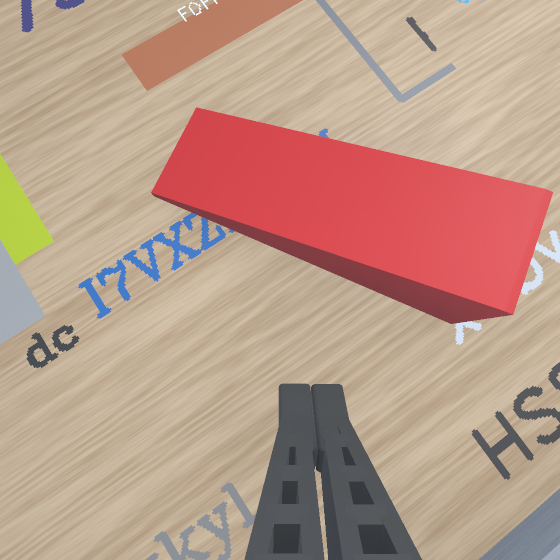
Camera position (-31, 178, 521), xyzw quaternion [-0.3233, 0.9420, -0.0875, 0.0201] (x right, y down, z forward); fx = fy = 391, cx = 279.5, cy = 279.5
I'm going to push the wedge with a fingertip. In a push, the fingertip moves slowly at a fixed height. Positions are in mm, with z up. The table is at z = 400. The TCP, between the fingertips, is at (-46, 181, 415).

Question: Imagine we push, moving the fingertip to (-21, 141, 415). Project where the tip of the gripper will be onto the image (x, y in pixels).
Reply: (325, 224)

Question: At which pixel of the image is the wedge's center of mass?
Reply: (367, 219)

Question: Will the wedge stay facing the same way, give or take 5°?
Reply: No.

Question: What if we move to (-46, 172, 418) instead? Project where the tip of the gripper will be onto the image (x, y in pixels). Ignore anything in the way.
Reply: (334, 368)

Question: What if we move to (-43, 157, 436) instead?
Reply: (373, 308)

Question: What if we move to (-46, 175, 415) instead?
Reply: (323, 376)

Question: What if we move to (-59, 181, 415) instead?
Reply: (350, 426)

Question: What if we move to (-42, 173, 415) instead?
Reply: (316, 363)

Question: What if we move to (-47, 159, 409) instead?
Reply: (358, 330)
